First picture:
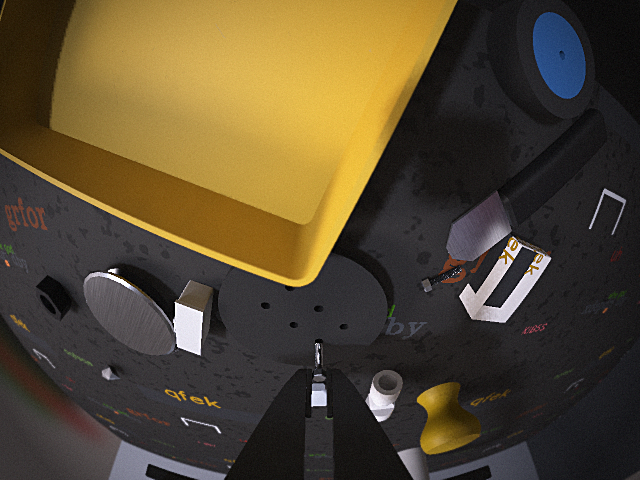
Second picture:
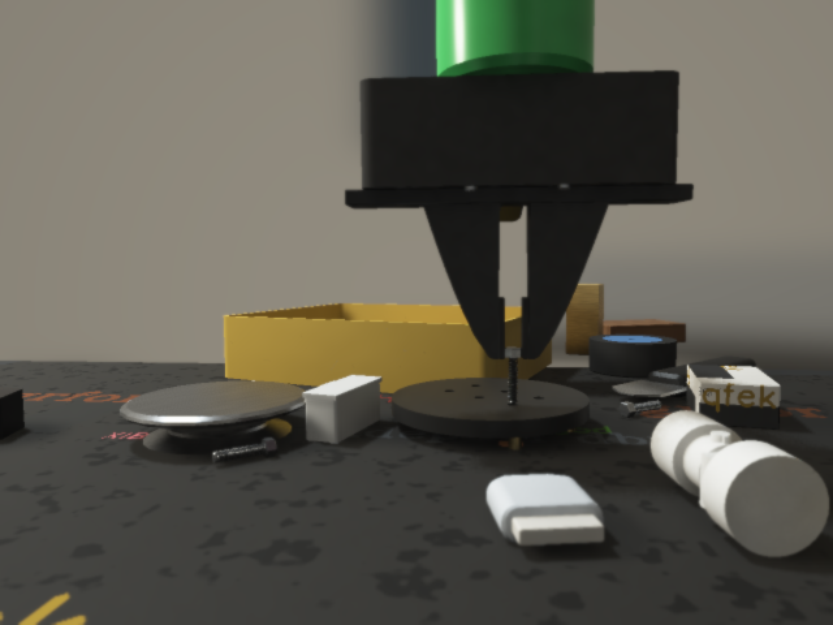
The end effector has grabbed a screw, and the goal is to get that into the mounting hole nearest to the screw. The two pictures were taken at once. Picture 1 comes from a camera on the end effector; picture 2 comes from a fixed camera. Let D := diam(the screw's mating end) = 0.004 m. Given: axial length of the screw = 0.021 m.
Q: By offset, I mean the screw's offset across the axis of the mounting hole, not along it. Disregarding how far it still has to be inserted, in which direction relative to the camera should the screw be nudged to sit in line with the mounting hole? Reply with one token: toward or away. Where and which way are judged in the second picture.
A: away
